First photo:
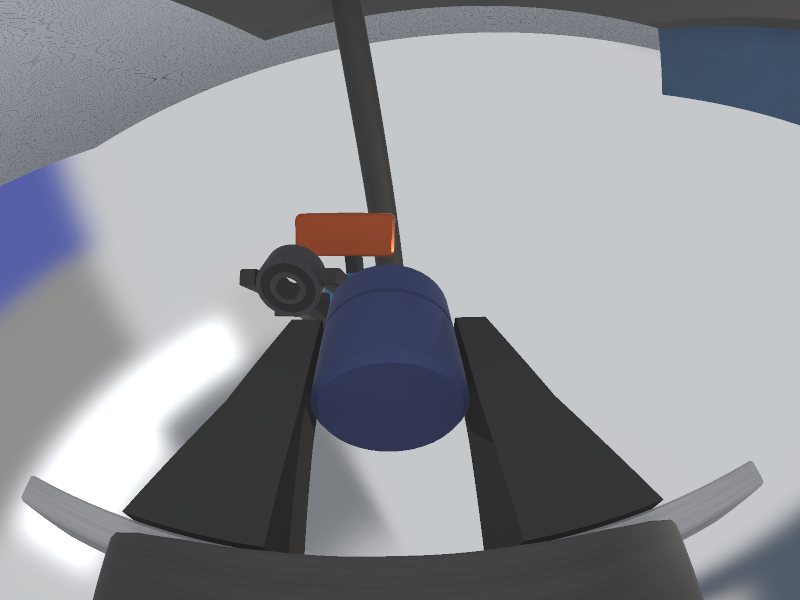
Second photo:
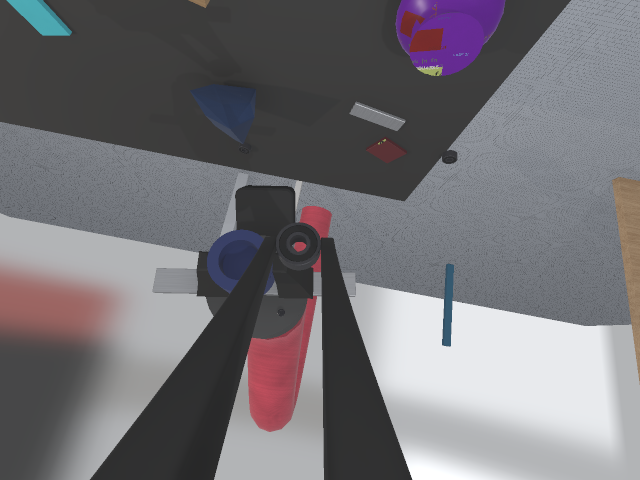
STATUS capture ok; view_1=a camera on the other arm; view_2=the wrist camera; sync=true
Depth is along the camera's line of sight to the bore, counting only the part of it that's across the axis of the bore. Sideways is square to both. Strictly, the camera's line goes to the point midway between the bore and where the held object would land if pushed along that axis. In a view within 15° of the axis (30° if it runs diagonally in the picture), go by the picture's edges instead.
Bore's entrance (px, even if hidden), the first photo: (388, 317)
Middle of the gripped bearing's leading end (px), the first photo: (287, 288)
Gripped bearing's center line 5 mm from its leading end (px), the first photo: (292, 279)
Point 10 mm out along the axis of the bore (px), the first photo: (388, 296)
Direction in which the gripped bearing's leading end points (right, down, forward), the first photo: [-0.01, 0.56, -0.83]
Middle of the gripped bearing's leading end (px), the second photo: (299, 249)
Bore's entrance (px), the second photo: (239, 259)
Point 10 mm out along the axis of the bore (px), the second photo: (235, 253)
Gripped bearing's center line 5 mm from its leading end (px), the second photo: (298, 246)
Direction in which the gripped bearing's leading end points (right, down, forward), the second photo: [-0.02, 0.33, 0.94]
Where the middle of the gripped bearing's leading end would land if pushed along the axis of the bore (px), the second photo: (299, 255)
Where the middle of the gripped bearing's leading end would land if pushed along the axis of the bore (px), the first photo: (278, 310)
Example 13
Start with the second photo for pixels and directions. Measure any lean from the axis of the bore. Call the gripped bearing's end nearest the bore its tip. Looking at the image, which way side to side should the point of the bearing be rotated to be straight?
Left
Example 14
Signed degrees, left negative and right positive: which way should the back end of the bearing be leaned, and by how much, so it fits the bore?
+2°
